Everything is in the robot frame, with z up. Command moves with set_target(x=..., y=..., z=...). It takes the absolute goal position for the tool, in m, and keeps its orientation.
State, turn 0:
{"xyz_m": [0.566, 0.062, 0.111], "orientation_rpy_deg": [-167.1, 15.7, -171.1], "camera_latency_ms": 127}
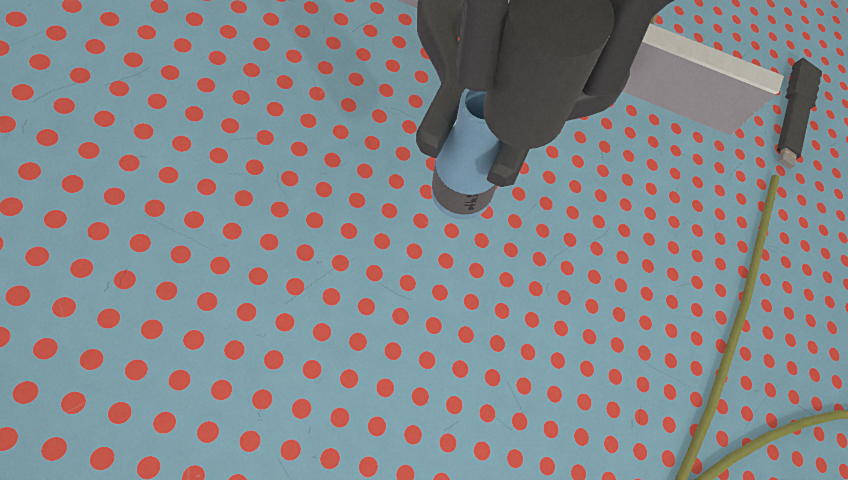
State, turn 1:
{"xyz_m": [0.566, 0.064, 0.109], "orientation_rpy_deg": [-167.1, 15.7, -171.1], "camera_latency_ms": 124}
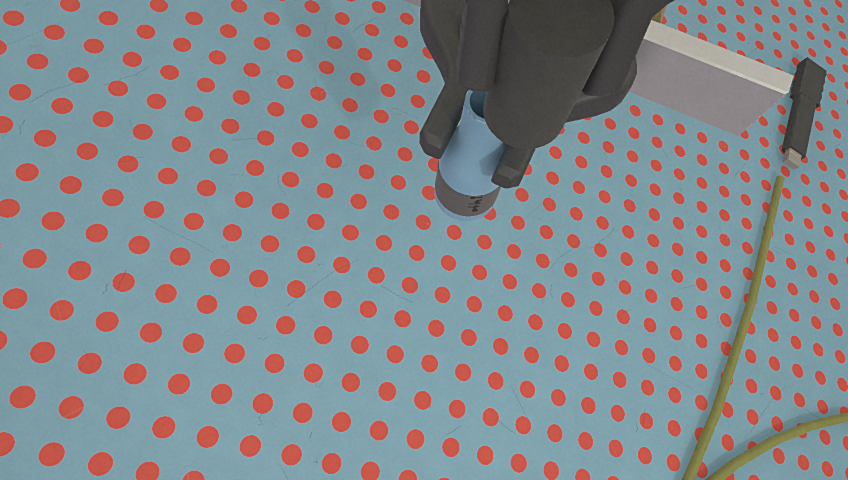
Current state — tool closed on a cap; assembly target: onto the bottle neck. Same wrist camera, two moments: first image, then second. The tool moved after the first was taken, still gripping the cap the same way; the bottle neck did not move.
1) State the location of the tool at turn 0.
[0.566, 0.062, 0.111]
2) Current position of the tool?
[0.566, 0.064, 0.109]
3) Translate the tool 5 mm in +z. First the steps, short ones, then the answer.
Now at [0.566, 0.064, 0.109]
Move by [0.000, 0.000, 0.005]
x: 0.566 + 0.000 = 0.566
y: 0.064 + 0.000 = 0.064
z: 0.109 + 0.005 = 0.114
=> set_target(x=0.566, y=0.064, z=0.114)
